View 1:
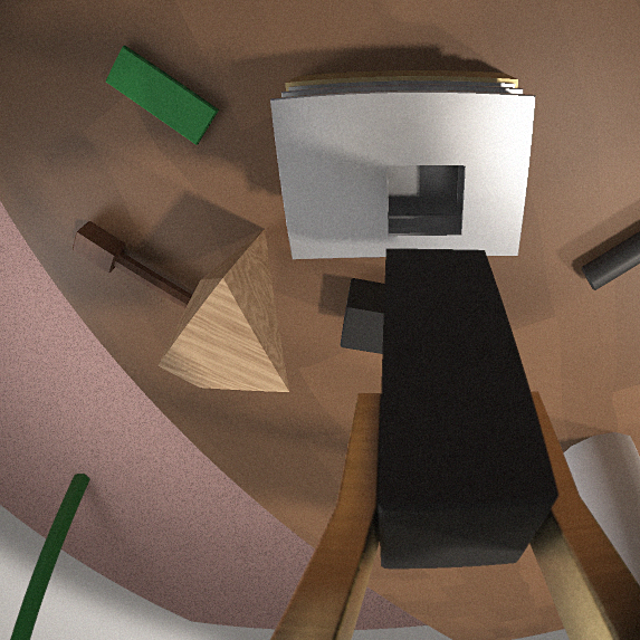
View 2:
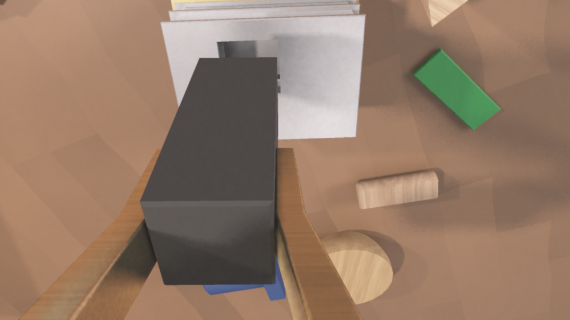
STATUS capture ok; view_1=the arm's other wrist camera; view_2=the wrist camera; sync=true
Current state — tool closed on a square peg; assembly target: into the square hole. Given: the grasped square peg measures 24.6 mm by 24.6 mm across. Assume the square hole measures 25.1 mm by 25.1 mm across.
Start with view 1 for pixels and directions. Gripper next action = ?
Move the square peg 2 mm to the right and 9 mm toward the viewer. Then slide it straight in.
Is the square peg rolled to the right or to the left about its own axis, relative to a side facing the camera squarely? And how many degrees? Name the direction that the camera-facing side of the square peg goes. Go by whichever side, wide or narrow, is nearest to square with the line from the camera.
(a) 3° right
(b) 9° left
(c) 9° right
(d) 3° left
c
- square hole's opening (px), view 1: [425, 201]
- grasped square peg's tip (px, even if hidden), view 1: [432, 288]
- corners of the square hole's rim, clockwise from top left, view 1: [386, 165], [465, 165], [461, 235], [388, 236]
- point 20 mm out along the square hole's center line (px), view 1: [429, 228]
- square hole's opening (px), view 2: [249, 69]
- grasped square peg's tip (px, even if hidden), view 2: [241, 91]
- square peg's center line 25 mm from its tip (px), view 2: [234, 131]
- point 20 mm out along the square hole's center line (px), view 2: [246, 91]
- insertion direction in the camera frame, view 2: [0.00, -0.59, 0.80]
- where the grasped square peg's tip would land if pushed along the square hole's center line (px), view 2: [248, 49]
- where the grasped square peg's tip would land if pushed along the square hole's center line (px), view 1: [424, 225]
